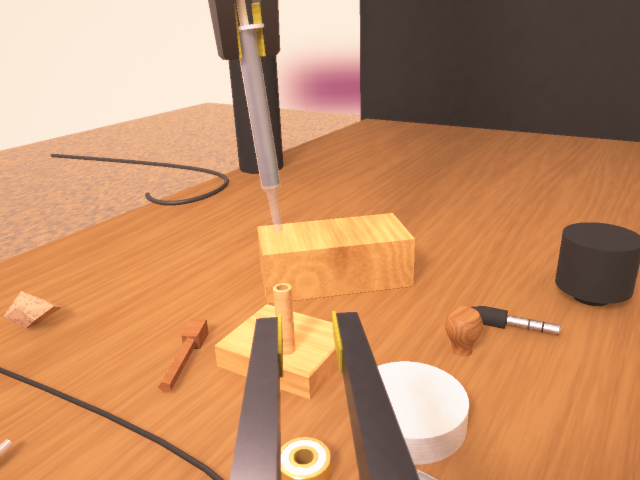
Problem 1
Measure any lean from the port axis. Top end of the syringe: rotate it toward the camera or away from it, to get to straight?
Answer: Toward
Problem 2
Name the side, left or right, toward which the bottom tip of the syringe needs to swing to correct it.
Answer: left
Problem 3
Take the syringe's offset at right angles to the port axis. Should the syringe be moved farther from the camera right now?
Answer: No
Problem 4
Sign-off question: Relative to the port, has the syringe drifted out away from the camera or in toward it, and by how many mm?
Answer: Out away from the camera, 2.1 mm
